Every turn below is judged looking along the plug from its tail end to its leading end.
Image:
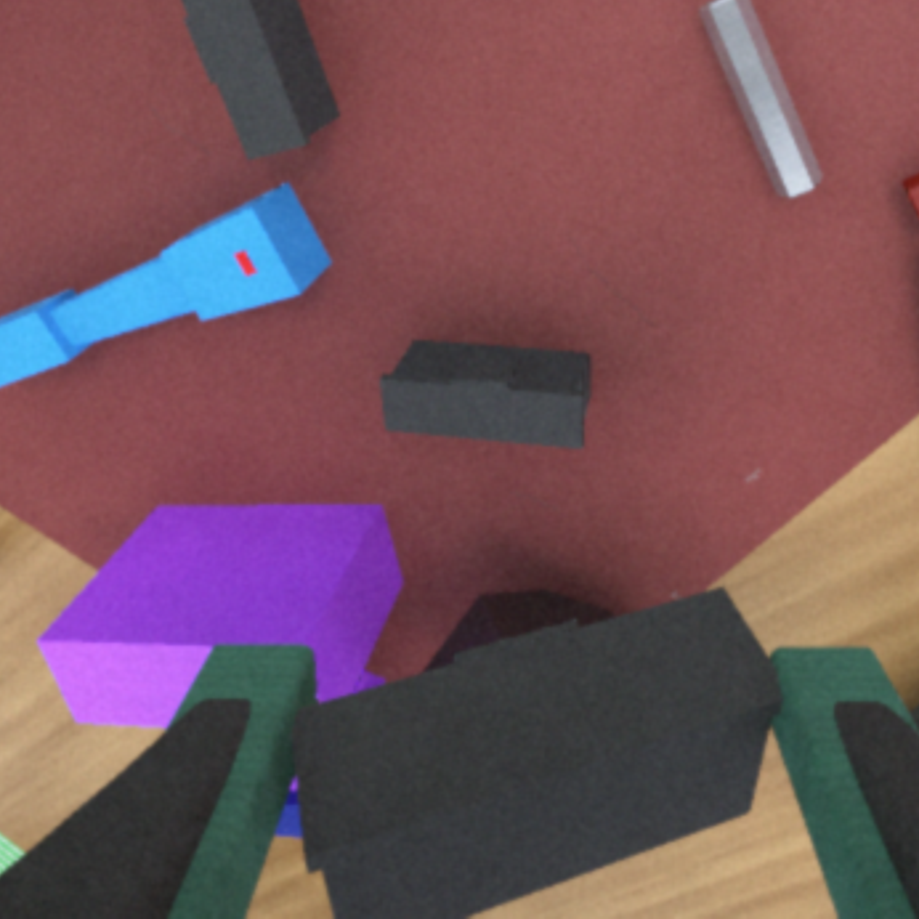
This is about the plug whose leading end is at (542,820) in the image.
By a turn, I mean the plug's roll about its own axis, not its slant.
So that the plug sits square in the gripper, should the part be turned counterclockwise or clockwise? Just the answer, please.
clockwise
